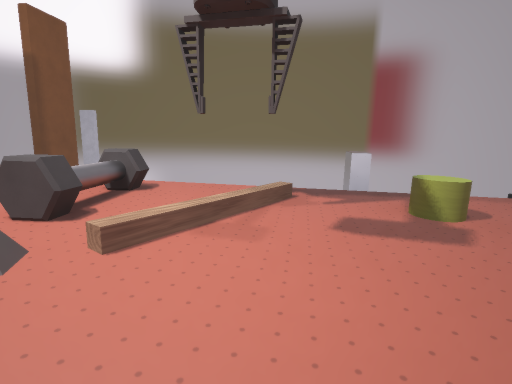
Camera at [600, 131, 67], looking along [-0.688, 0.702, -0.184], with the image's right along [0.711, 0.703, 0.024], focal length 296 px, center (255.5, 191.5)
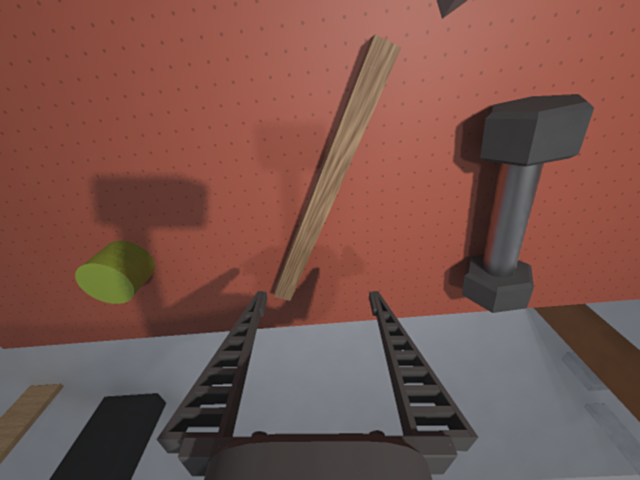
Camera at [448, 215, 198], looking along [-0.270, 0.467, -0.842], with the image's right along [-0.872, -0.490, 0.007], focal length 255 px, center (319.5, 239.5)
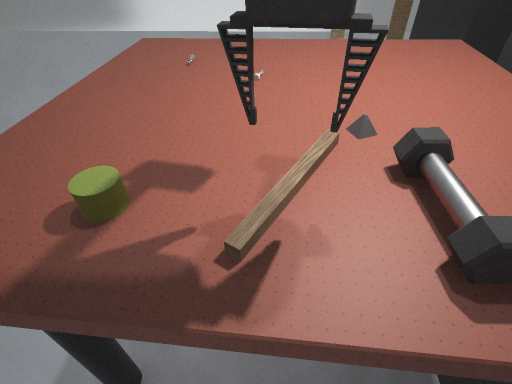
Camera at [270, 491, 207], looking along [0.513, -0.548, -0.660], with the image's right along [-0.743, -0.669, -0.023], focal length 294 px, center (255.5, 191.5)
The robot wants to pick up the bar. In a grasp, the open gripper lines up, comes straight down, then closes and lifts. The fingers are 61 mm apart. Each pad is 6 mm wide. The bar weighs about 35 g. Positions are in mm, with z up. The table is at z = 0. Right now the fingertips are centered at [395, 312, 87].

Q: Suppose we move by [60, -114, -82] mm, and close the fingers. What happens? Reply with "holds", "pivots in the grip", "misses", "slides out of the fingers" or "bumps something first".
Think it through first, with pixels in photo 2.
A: Open fingertips: [271, 38] and [373, 38]
Their height above the table: 5 mm
Way in: a finger hits the bar at [378, 35].
Answer: bumps something first

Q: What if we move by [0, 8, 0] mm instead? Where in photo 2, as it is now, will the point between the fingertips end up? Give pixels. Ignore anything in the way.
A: [311, 302]

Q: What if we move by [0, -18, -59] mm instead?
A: [329, 223]

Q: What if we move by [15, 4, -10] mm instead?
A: [294, 279]
